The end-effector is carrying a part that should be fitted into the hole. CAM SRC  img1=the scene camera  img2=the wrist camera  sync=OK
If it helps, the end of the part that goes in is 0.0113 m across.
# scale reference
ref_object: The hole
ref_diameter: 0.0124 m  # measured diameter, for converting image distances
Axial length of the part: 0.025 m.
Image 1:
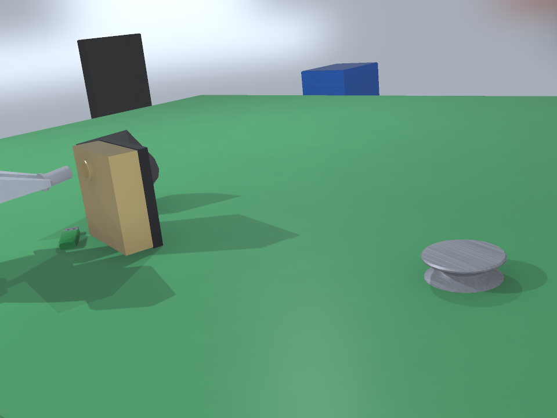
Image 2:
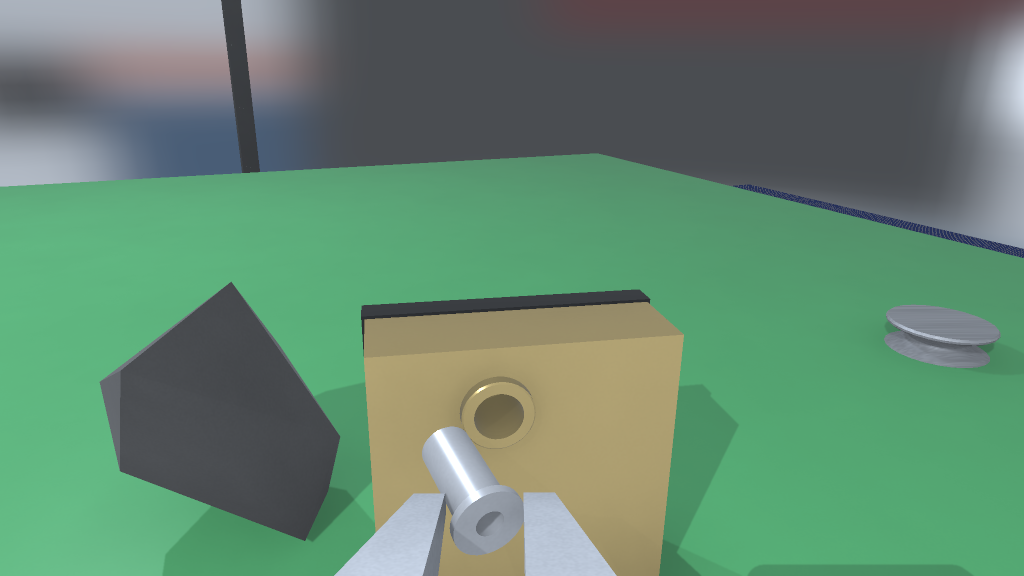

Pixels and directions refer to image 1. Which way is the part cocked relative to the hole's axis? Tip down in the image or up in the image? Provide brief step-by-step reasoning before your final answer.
Tip at x=68, y=172
10 mm back along its center line: x=57, y=176
If it were straight, that would be at x=56, y=174
The difference has a component of 1.8 px down in the image
At about 1.23 px/mm, that's 1.8 / 1.23 = 1.5 mm
Its rear end leans asin(1.5 / 10) = 9° that way, so its tip points up in the image
Answer: up
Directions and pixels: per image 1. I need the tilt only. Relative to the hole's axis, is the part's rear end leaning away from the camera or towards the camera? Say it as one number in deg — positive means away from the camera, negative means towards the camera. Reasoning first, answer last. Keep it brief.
If it were straight, the part would be seen about 73° from end-on
It's seen about 61° from end-on
Its rear end leans 73 - 61 = 12° towards the camera, so its tip points away from the camera
Answer: -12
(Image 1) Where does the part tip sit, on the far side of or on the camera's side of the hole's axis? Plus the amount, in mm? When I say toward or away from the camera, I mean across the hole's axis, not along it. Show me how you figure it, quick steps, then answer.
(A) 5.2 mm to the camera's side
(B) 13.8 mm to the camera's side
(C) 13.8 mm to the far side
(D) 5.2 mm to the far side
Image 1: tip at x=68, y=172, hole at x=85, y=170
Image 2: tip at x=446, y=448, hole at x=499, y=417
Let g be the gap along the axis, d the offset away from image 1's camera, and s the offset downward in image 1
s ≈ -2.0 mm
In image 1 it looks 13.6 mm out along the axis: 0.95 g + 0.31 d = 13.6
In image 2 it looks -13.6 mm across the axis (right is positive): -1.0 d - 0.1 s = -13.6
Solving: g = 9.8 mm, d = 13.8 mm
Answer: C
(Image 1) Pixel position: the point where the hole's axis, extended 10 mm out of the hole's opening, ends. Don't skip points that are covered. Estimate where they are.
x=73, y=173
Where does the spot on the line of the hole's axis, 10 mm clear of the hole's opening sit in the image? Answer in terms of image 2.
x=507, y=438
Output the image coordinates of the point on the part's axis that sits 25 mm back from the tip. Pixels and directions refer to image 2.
x=489, y=523
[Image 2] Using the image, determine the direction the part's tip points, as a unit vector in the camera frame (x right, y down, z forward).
[-0.42, -0.39, 0.82]
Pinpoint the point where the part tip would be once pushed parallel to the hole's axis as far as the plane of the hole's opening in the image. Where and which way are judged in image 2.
x=441, y=425
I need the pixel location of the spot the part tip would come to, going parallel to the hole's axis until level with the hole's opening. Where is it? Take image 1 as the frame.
x=79, y=169
